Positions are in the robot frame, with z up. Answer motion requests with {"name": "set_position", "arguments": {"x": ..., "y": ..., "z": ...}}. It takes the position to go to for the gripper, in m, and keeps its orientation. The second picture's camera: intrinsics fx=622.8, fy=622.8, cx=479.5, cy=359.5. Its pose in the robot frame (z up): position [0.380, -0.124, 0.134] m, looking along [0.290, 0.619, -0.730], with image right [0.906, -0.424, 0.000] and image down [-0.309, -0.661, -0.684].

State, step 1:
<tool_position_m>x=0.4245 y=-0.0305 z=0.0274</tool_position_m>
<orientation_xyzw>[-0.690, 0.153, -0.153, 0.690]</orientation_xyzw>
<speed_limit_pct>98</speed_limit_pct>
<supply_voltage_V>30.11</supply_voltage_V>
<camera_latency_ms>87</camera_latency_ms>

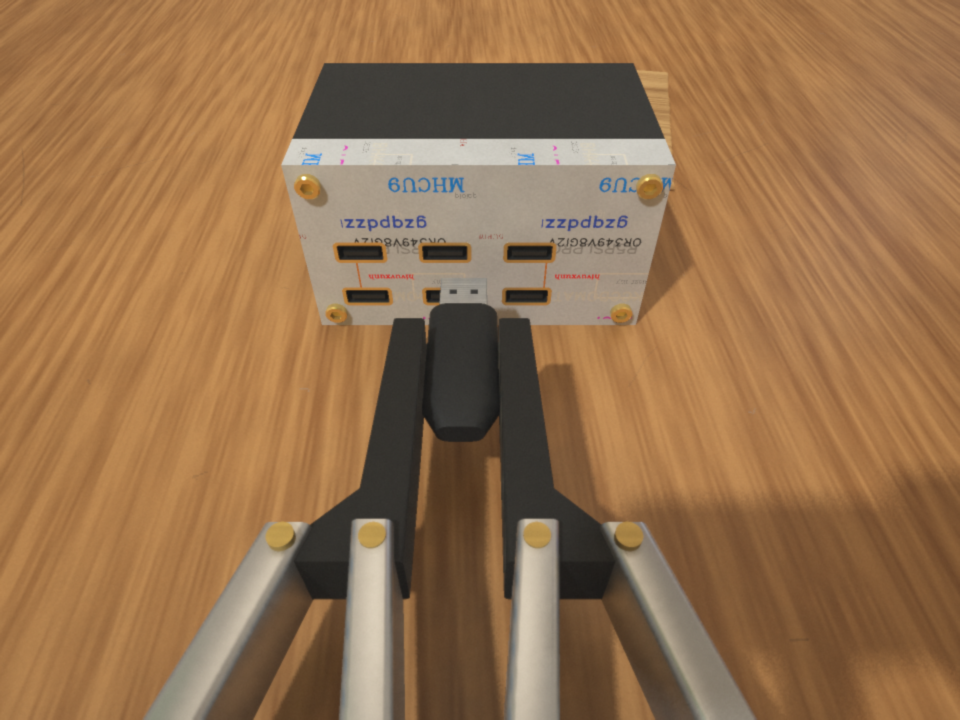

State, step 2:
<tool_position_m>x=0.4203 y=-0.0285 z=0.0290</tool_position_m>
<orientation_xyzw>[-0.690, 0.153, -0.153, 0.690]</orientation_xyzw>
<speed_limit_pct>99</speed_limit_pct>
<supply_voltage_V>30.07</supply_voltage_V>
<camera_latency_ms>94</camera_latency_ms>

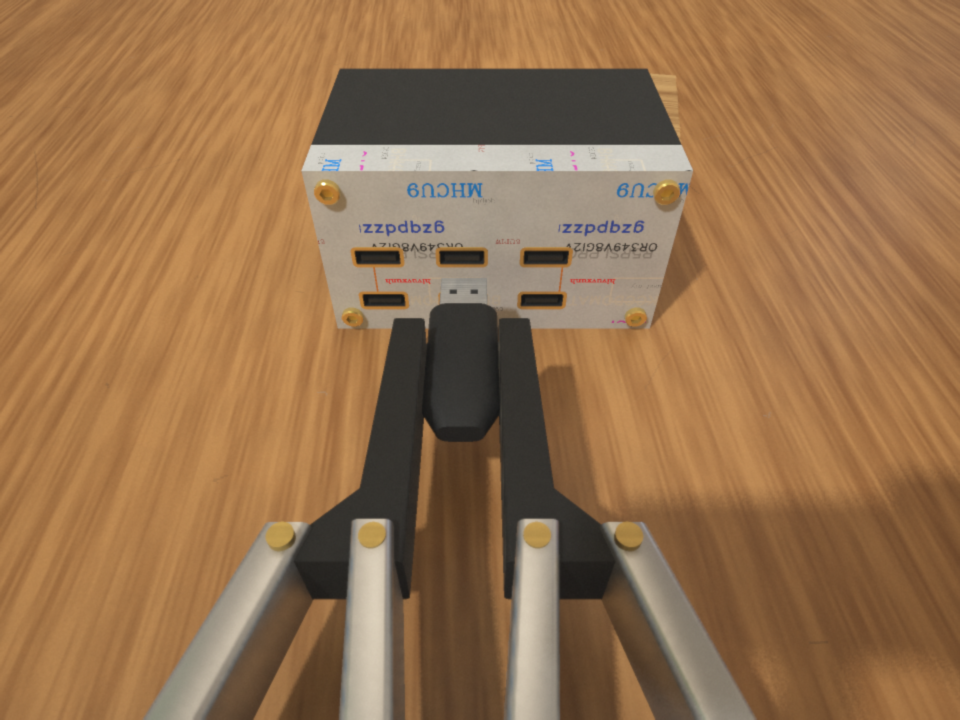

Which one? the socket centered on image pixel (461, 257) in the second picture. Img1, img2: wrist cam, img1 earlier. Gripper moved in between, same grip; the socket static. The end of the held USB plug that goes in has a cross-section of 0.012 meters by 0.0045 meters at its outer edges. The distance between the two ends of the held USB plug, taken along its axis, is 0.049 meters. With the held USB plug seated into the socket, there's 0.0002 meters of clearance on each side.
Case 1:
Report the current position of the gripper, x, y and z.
x=0.4203 y=-0.0285 z=0.0290
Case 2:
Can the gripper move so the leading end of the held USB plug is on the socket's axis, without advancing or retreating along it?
{"name": "set_position", "arguments": {"x": 0.4195, "y": -0.0281, "z": 0.0291}}
